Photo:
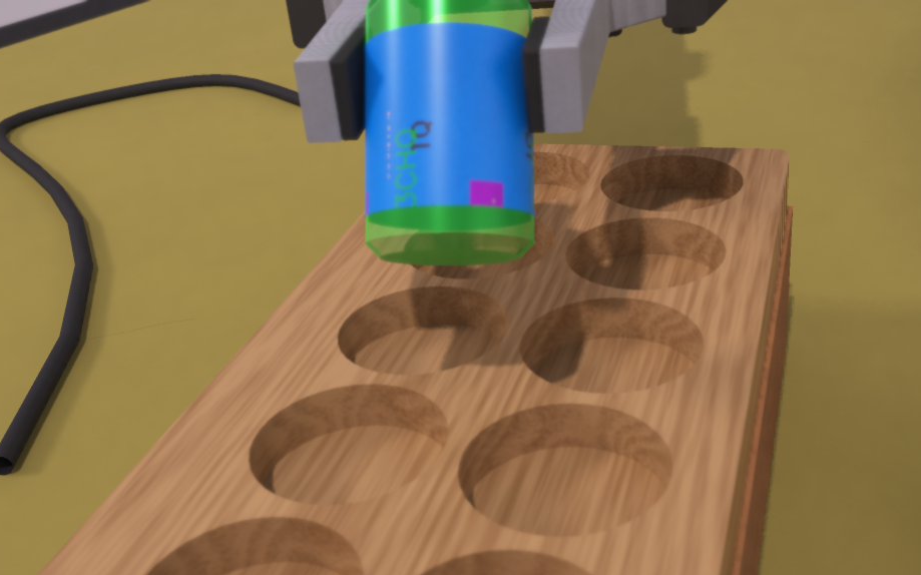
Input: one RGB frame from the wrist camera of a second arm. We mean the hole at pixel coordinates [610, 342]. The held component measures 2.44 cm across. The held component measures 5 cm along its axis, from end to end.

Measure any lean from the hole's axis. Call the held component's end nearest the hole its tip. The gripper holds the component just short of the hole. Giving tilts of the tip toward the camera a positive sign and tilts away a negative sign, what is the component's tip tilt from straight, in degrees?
+34°
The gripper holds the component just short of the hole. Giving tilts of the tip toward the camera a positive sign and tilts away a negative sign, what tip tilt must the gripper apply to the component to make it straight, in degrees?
-34°
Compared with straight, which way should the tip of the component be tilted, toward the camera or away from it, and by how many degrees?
Away from the camera, 34°
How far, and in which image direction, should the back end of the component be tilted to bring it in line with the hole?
4° to the left
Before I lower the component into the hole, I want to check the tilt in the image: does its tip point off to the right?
No
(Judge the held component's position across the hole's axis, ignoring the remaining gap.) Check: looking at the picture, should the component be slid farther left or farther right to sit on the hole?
Farther right
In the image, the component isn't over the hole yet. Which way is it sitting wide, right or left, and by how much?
Left, 23.6 mm
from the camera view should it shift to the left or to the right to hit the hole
to the right
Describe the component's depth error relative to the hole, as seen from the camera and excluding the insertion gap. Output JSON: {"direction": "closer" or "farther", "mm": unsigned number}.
{"direction": "closer", "mm": 15.2}
